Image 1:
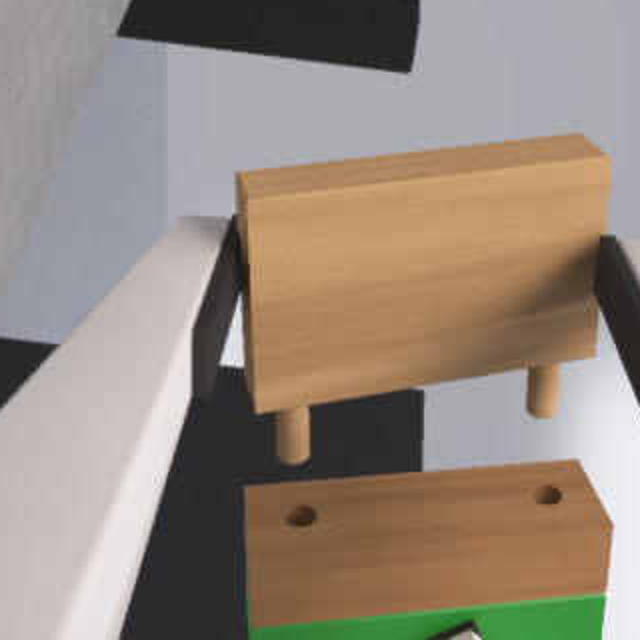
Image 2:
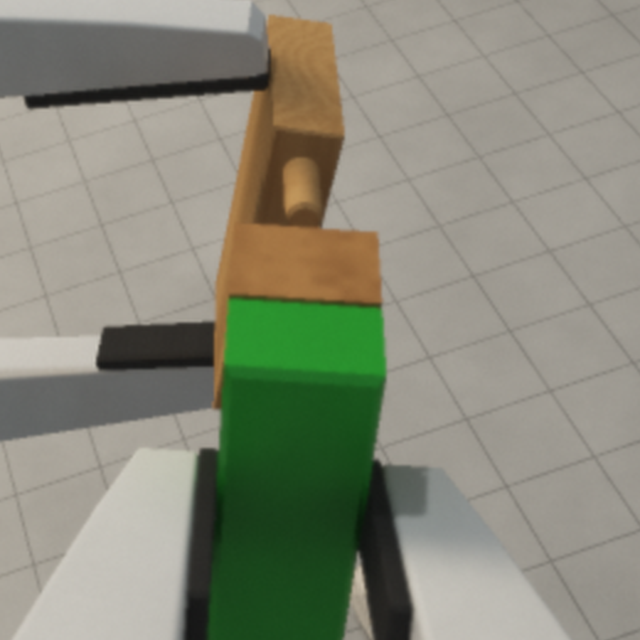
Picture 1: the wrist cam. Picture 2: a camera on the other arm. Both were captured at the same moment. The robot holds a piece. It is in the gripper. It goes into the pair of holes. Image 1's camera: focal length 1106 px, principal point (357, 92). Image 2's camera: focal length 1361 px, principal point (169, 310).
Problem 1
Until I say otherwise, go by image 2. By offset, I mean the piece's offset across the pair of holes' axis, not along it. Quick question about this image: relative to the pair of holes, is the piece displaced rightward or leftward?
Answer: It's displaced leftward.
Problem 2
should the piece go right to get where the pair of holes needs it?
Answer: yes
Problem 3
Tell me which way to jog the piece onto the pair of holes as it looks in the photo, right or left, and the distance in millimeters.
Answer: Right, 1.8 millimeters
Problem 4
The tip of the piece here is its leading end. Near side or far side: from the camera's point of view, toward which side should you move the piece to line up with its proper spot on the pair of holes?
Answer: Near side
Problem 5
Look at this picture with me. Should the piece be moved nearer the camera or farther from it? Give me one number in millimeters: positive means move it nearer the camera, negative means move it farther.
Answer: +1.5 mm
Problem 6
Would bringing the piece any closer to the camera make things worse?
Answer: No
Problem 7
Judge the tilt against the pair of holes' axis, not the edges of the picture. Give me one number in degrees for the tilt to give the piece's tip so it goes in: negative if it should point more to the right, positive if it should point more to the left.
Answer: +2°
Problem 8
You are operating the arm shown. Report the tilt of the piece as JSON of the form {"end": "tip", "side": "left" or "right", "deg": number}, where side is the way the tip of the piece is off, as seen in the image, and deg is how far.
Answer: {"end": "tip", "side": "right", "deg": 2}
